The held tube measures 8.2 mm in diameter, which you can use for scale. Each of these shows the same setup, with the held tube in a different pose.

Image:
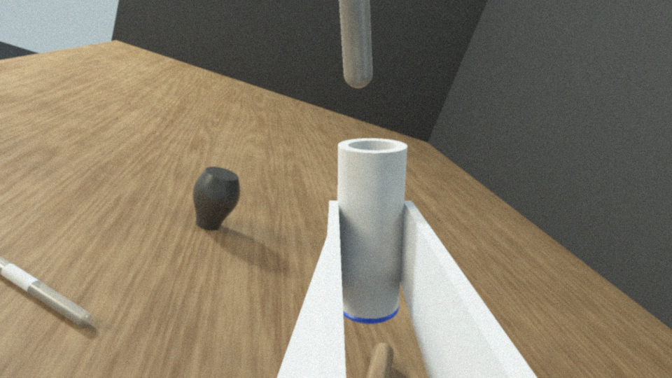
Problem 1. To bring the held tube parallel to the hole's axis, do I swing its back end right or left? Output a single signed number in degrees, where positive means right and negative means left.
+4
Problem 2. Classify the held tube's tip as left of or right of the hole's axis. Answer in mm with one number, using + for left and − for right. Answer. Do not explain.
+3.8
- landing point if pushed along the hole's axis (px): [358, 123]
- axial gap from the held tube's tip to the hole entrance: 10.4 mm

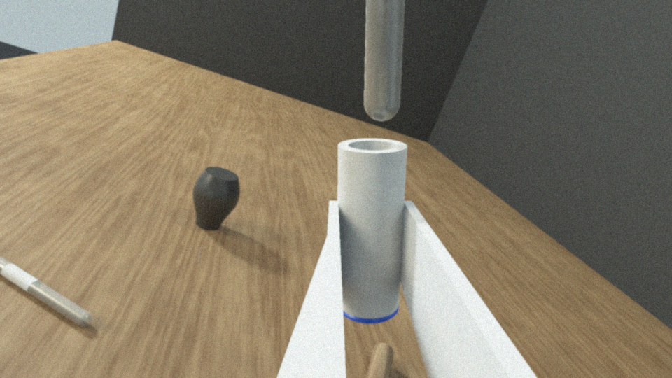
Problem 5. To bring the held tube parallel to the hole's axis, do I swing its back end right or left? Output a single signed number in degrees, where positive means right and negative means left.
0
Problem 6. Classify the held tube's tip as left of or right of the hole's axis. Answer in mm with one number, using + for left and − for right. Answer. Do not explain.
-1.9
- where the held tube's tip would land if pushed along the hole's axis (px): [380, 142]
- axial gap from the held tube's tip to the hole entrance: 5.3 mm
